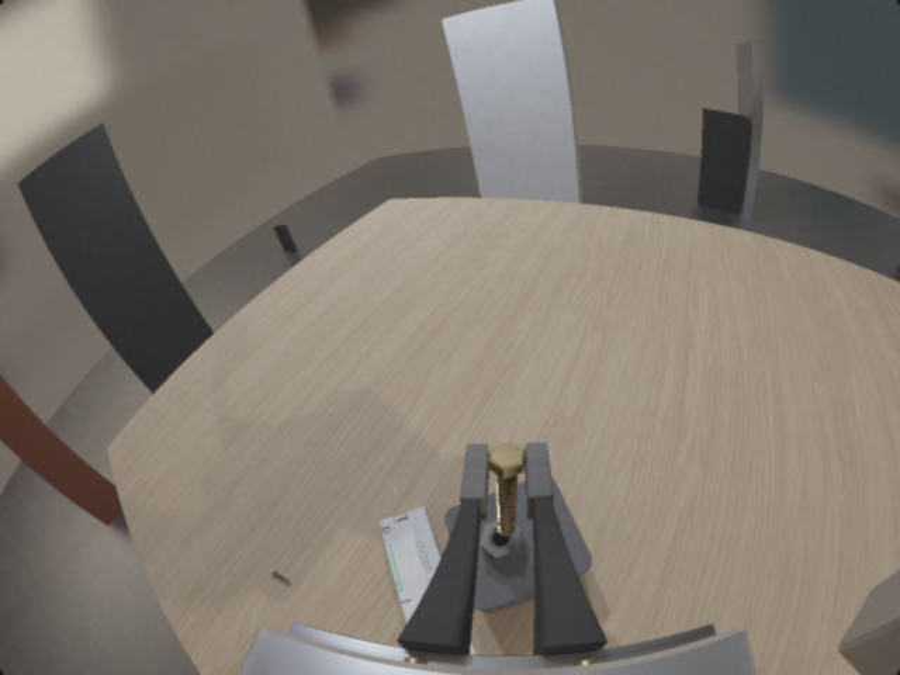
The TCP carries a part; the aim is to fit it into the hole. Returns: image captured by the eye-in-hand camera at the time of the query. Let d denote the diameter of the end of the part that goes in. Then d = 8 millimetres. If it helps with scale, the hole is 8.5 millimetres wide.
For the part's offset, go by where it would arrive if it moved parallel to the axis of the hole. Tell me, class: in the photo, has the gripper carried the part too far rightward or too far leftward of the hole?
It has carried it too far rightward.
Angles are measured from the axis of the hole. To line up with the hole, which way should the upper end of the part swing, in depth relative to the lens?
Toward the lens
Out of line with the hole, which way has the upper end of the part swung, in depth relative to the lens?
Away from the lens
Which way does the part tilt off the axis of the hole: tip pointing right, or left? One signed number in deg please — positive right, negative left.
-9
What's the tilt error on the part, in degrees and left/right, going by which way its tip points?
9° left
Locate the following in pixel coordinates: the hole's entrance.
(500, 537)
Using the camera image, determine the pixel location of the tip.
(506, 529)
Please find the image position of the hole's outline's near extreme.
(503, 545)
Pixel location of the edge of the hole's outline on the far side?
(498, 529)
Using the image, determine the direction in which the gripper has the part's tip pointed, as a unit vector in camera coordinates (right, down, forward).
[0.10, 0.90, 0.42]
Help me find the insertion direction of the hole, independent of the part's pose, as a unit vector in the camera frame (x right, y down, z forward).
[0.21, 0.73, 0.65]
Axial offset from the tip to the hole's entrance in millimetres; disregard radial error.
Unclear at this size: about 6 to 25 mm. A closer look would settle it.
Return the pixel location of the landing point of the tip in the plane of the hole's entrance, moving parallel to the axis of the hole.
(508, 534)
